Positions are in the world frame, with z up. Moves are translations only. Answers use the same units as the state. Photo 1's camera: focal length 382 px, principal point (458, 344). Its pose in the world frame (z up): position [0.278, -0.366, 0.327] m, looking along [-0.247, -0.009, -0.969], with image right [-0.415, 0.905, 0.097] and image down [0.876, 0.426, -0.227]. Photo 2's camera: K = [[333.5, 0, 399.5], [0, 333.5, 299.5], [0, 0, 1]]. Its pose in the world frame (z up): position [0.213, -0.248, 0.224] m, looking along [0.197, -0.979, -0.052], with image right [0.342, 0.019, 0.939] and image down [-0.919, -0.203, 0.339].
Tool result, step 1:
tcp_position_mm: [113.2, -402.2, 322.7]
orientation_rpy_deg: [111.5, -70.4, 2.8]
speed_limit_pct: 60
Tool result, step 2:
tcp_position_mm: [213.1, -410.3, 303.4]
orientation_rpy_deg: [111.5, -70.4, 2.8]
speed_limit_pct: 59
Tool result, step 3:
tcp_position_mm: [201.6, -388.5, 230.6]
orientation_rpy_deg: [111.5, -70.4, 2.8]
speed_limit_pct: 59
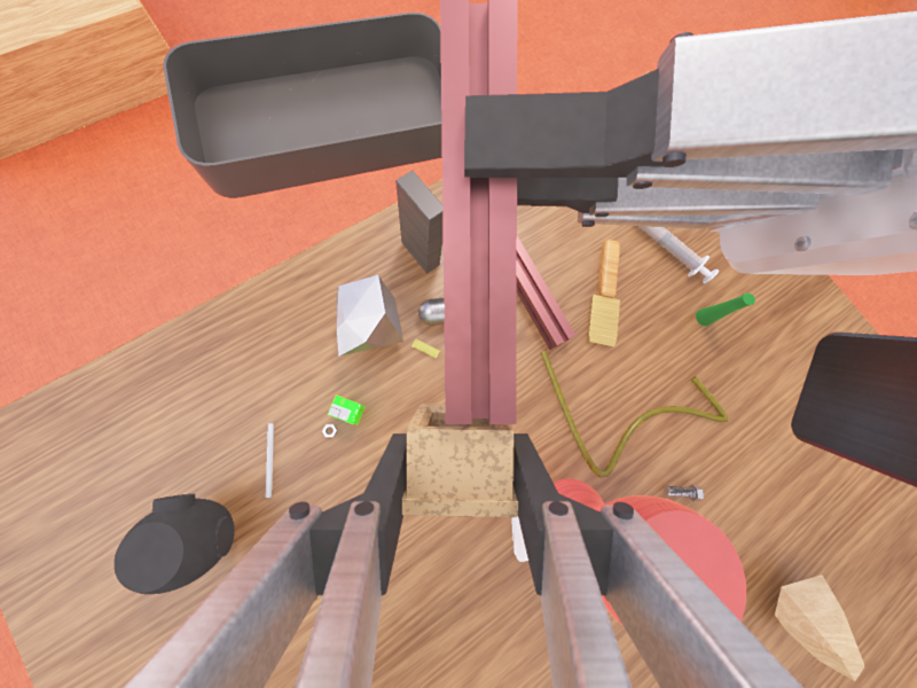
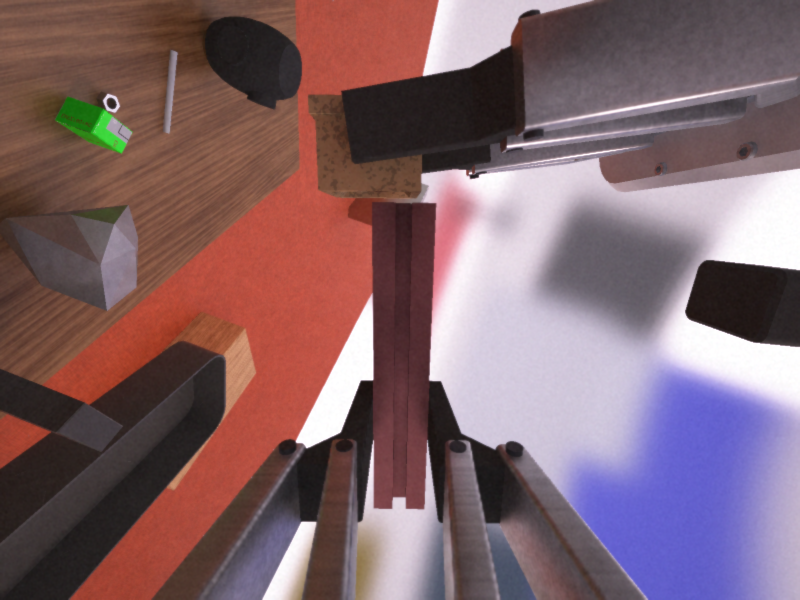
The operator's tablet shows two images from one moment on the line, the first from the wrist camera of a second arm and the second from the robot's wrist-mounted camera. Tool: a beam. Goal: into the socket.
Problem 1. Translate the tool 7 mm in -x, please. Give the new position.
[194.6, -388.5, 230.6]
